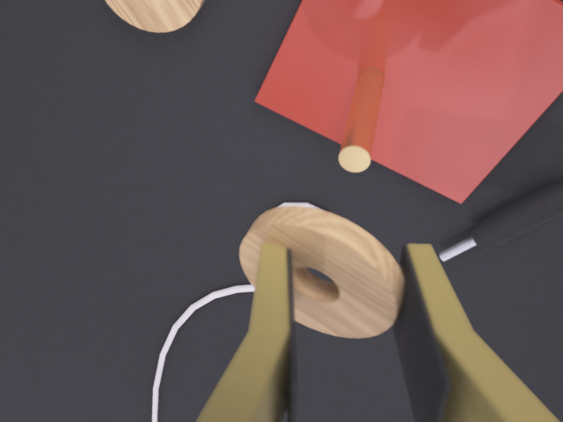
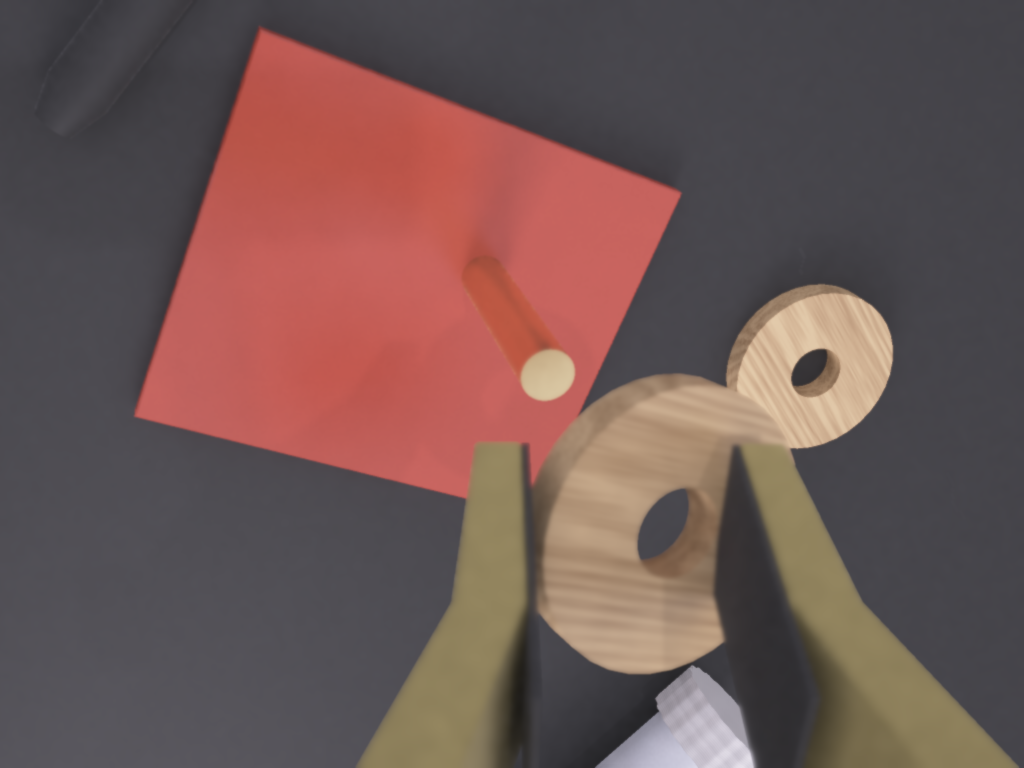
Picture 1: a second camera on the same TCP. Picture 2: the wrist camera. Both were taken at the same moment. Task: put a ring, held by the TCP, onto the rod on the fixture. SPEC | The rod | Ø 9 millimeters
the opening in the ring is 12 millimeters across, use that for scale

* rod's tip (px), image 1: (354, 159)
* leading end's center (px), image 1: (325, 265)
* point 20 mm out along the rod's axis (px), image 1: (345, 204)
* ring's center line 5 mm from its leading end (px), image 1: (316, 281)
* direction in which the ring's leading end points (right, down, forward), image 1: [0.42, -0.69, 0.59]
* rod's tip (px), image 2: (548, 375)
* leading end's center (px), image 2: (650, 516)
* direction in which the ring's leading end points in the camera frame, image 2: [-0.45, -0.25, 0.85]
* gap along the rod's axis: 43.1 mm
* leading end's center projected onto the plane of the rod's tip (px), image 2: (557, 377)
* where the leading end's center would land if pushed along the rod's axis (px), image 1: (349, 157)

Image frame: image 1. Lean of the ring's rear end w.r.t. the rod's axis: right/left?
left

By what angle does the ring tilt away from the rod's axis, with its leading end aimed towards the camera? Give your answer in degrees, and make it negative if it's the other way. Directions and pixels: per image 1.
+9.3

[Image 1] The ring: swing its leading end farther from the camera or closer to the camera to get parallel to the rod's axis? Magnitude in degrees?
farther, 9.3 degrees

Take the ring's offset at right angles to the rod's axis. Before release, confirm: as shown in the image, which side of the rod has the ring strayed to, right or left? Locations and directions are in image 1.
Left

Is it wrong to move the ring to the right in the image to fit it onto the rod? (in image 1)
No

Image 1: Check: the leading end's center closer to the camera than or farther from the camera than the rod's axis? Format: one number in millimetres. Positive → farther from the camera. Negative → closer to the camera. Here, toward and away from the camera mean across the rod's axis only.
-0.4
